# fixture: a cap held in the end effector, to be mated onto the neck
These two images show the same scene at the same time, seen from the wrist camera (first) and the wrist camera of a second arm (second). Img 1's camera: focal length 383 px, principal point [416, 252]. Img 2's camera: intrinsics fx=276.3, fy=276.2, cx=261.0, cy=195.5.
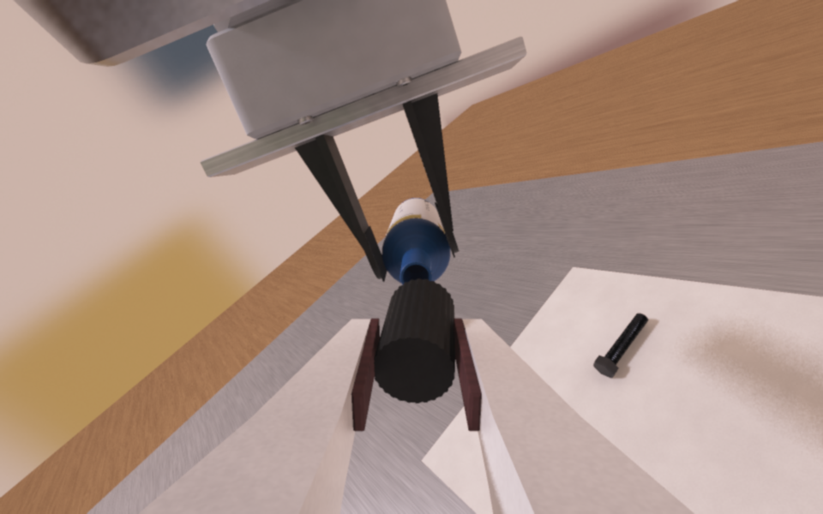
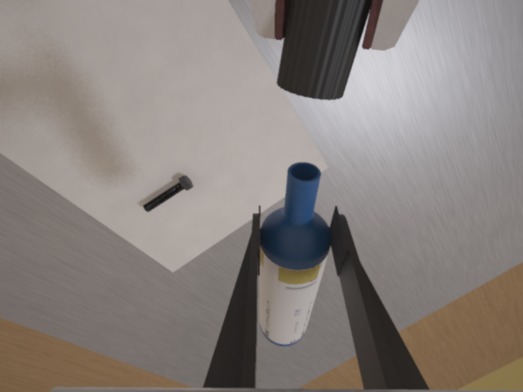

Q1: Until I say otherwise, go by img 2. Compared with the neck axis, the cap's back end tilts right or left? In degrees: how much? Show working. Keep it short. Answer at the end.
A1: Leading end at [309, 88]
10 mm back along its center line: [320, 42]
If it were straight, that would be at [315, 43]
The difference has a component of 5.1 px right
At about 4.56 px/mm, that's 5.1 / 4.56 = 1.1 mm
Its back end leans asin(1.1 / 10) = 6° that way, so its leading end points left
So: right, 6 degrees
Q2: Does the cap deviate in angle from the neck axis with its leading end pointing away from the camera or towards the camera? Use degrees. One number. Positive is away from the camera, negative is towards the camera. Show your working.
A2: If it were straight, the cap would be seen about 68° from end-on
It's seen about 77° from end-on
Its back end leans 77 - 68 = 9° away from the camera, so its leading end points towards the camera
So: -9
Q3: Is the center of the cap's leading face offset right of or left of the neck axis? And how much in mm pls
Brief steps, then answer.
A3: Leading end at [309, 88], neck at [304, 171]
Gap along the axis ≈ 25.6 mm
Pushed straight on, it lands at [299, 170]
Its miss has a component of 5.0 px left
Scale that way ≈ 3.27 px/mm
Offset = 5.0 / 3.27 = 1.5 mm
So: left, 1.5 mm
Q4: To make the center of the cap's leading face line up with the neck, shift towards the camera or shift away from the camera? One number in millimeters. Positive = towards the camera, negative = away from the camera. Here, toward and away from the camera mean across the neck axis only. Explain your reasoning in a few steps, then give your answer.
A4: Img 2: leading end at [309, 88], neck at [304, 171]
Img 1: leading end at [422, 307], neck at [416, 277]
Let g be the gap along the axis, d the offset away from img 2's camera, and s the offset to the right in img 2
s ≈ -1.5 mm
In img 2 it looks 20.2 mm out along the axis: 0.79 g + 0.62 d + 0.01 s = 20.2
In img 1 it looks 7.7 mm out along the axis: 0.3 g + 0.94 d + 0.16 s = 7.7
Solving: g = 25.3 mm, d = 0.4 mm
So: 0.4
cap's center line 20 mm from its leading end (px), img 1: [415, 358]
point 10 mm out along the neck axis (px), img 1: [416, 287]
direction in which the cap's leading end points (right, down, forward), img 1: [0.08, -0.40, 0.91]
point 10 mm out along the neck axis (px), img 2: [308, 144]
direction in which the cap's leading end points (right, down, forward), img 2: [-0.14, 0.80, 0.59]
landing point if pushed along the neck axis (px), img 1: [420, 277]
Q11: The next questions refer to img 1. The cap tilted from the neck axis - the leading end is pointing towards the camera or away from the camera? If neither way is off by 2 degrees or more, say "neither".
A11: towards
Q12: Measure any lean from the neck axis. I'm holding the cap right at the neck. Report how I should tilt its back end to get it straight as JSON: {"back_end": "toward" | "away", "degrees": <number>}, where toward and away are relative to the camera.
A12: {"back_end": "toward", "degrees": 10}
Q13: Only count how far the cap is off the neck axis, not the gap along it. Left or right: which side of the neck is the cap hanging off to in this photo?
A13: right
